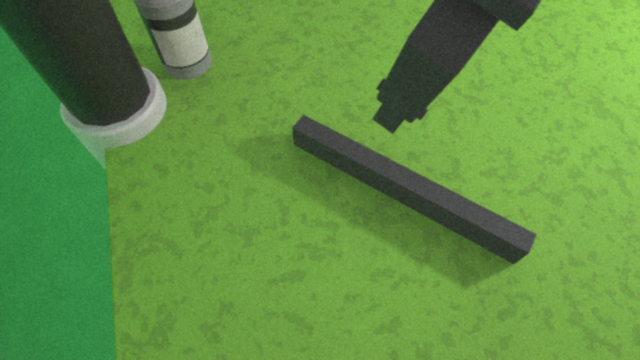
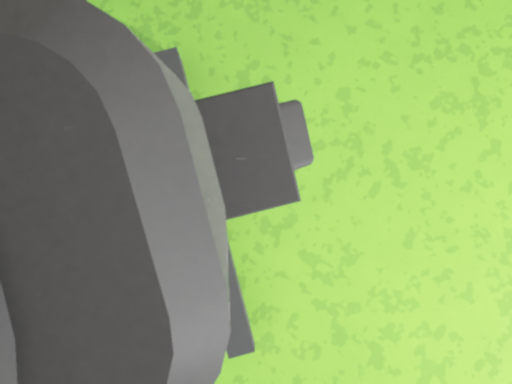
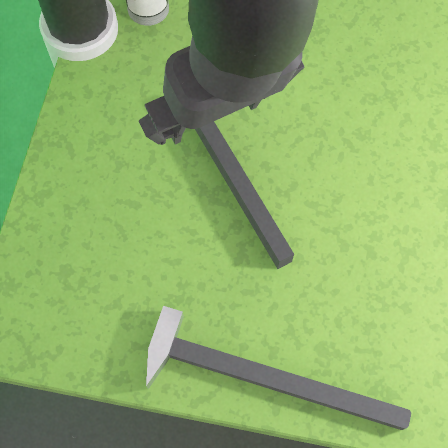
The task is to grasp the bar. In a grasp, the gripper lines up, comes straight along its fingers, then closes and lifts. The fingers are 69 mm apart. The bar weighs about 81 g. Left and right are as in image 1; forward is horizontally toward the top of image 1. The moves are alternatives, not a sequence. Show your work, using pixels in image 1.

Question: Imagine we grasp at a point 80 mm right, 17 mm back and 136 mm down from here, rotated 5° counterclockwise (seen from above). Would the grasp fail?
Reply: Open fingertips: (477, 260) and (503, 187)
Their height above the table: 18 mm
Way in: clear.
The fingers overlap it by 9 mm from their tips.
Width at the pads: 17 mm
Once gripped, the pads press on it head-on.
Weight: about 81 g
Center of mass: (401, 184)
The pads can hold that.
Answer: No

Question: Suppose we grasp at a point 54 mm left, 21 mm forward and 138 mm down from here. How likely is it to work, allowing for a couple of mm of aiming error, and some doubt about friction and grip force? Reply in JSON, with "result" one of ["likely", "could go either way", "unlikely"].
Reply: Open fingertips: (290, 211) and (338, 151)
Their height above the table: 15 mm
Way in: a finger hits the bar at (350, 145).
Answer: {"result": "unlikely"}
